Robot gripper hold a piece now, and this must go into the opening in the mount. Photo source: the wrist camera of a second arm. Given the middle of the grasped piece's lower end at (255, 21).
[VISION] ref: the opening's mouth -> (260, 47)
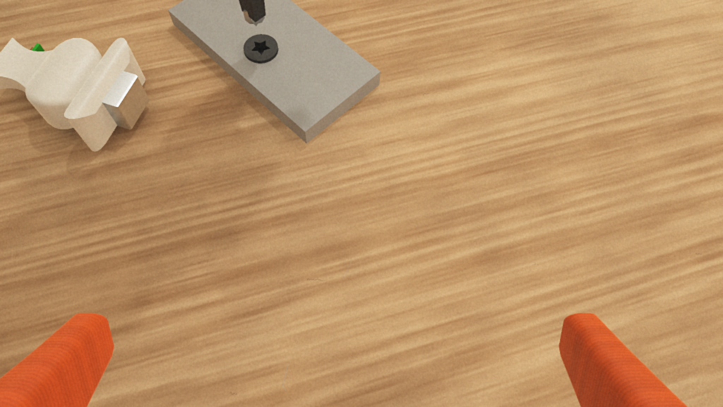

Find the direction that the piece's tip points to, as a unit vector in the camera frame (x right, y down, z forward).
[-0.02, 0.44, 0.90]
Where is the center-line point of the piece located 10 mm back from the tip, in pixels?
(252, 4)
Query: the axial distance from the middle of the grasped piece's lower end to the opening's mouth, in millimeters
16 mm
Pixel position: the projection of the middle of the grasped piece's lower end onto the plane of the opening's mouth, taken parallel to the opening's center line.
(260, 47)
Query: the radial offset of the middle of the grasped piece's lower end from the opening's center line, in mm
0 mm
